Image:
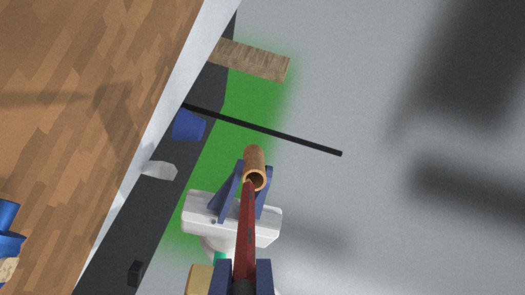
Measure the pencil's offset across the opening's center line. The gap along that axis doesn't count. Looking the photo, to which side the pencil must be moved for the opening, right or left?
Right

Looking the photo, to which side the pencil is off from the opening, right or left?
Left

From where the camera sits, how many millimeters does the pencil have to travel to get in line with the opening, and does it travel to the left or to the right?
3.8 mm, to the right

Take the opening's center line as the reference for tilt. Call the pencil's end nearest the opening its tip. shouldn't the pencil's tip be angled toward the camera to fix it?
yes

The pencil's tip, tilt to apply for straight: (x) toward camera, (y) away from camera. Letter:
x

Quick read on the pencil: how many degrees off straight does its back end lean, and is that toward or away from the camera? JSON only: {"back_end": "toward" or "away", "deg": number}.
{"back_end": "toward", "deg": 7.5}

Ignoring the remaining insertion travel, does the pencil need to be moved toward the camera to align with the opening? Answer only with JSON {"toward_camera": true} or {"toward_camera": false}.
{"toward_camera": false}
